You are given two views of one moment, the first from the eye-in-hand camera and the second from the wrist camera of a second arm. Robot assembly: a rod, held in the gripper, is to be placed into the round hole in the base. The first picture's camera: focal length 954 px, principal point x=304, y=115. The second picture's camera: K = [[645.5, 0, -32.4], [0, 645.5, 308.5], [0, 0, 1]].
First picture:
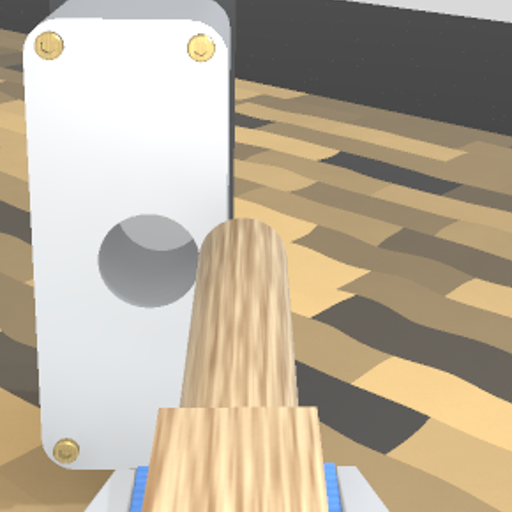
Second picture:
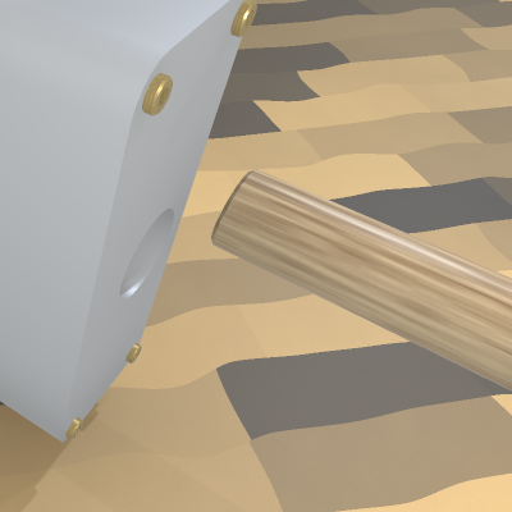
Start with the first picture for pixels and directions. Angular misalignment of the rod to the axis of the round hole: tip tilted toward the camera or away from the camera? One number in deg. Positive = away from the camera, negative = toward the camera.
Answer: -1

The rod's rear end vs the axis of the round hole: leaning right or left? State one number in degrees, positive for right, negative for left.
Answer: 0

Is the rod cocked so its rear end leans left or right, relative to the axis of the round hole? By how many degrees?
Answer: 0°

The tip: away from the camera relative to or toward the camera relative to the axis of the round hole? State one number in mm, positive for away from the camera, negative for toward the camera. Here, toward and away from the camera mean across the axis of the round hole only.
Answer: -7.1

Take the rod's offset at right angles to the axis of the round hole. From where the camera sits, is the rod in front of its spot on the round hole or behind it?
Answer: in front
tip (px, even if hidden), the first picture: x=242, y=256
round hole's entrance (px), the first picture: x=149, y=261
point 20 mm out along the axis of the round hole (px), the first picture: x=139, y=303
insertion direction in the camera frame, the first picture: [-0.06, -0.26, 0.96]
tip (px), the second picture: x=231, y=206
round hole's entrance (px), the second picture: x=147, y=255
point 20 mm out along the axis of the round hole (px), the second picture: x=235, y=298
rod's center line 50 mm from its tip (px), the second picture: x=478, y=319
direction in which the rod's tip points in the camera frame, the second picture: [-0.77, -0.49, 0.40]
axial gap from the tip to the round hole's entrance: 8.6 mm
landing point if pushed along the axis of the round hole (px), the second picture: x=195, y=190
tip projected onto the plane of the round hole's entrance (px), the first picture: x=242, y=240
